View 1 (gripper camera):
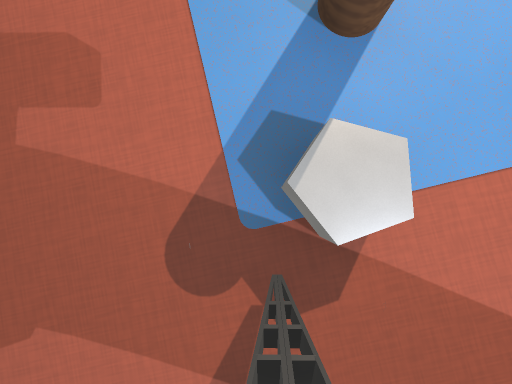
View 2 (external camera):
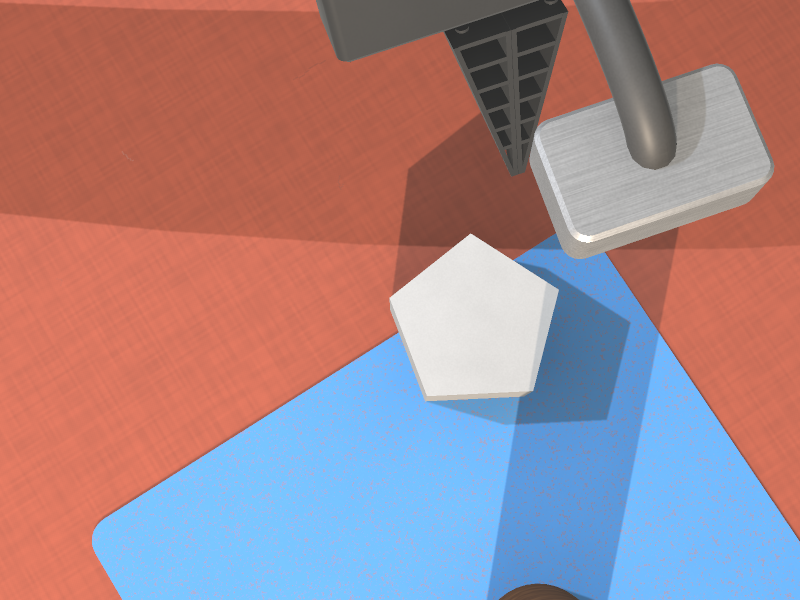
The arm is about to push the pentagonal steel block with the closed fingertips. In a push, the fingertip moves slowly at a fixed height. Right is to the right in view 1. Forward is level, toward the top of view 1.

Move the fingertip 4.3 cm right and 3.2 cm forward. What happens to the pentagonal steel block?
It slides, and turns counterclockwise by about 15° (seen from above).
